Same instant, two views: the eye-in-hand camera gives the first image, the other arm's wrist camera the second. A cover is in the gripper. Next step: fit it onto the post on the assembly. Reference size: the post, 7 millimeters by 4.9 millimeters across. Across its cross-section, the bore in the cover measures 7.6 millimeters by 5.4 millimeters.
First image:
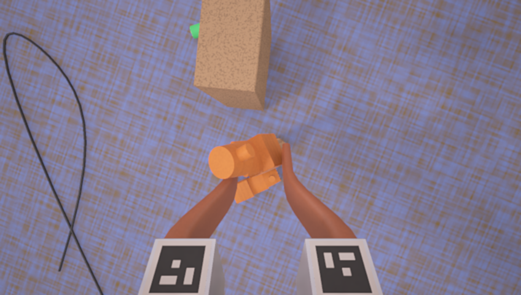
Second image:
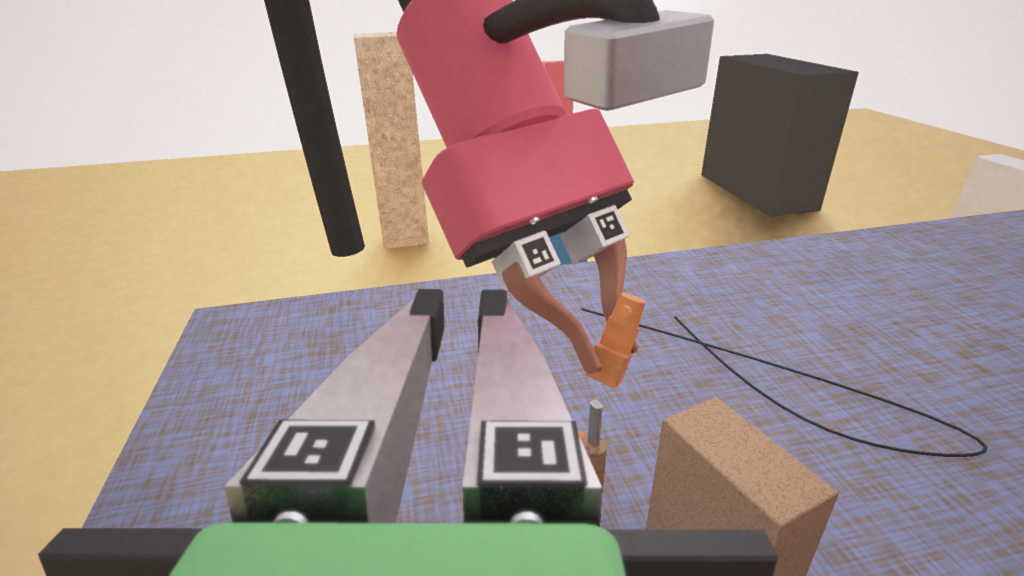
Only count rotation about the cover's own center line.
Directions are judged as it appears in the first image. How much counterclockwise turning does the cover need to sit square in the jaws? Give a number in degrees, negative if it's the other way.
-27
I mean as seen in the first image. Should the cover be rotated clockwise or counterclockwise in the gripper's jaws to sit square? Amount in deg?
27 deg clockwise
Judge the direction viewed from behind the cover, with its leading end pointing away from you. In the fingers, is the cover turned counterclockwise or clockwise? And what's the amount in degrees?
27 deg counterclockwise
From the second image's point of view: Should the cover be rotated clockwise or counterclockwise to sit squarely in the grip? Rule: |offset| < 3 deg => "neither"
clockwise
